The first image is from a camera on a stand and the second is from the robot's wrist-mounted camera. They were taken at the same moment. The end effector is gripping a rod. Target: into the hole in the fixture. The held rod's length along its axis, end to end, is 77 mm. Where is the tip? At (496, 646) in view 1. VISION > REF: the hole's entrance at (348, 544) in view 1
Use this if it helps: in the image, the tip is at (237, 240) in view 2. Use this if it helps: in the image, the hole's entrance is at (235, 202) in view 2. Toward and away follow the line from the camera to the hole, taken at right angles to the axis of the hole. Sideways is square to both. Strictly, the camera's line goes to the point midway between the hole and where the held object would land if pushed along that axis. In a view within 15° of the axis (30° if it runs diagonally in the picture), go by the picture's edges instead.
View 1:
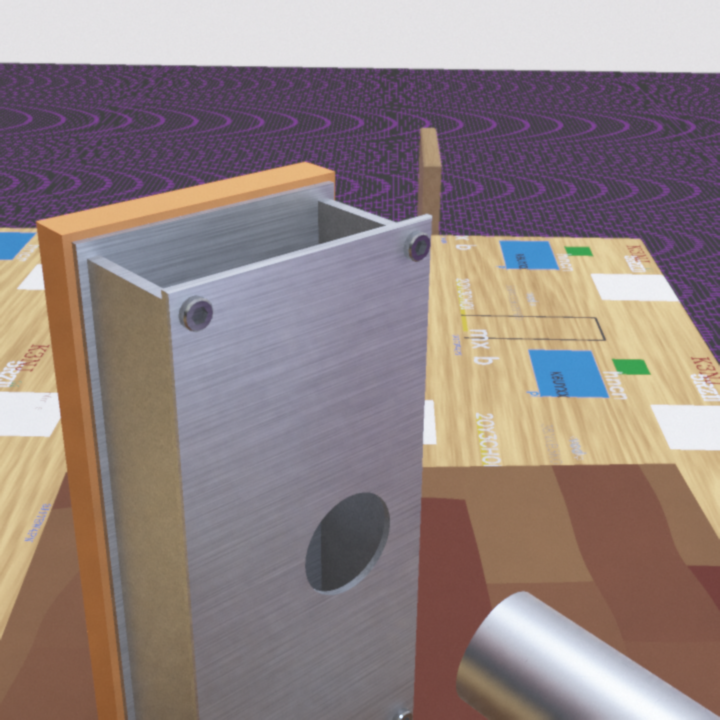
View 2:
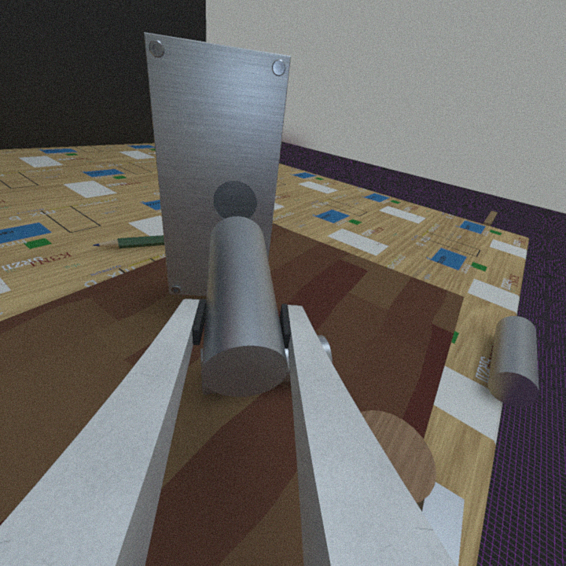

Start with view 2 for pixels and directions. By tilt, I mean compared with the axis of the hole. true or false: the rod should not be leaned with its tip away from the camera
false
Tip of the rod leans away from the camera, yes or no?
No
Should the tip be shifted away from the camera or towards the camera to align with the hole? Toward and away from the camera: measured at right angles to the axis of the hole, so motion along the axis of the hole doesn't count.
Towards
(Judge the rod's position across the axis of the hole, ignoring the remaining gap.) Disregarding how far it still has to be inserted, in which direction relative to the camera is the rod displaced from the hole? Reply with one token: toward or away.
away
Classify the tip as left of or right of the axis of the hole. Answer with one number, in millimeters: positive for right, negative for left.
3.5
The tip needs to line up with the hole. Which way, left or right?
Left
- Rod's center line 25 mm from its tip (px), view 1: (595, 715)
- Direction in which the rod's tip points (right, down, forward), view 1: [-0.71, -0.39, 0.58]
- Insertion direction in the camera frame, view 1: [-0.67, -0.32, 0.67]
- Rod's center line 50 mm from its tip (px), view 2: (241, 310)
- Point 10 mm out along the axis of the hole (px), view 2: (234, 208)
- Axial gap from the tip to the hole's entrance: 43.9 mm
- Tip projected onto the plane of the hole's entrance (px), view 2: (240, 209)
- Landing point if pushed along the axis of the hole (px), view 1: (358, 553)
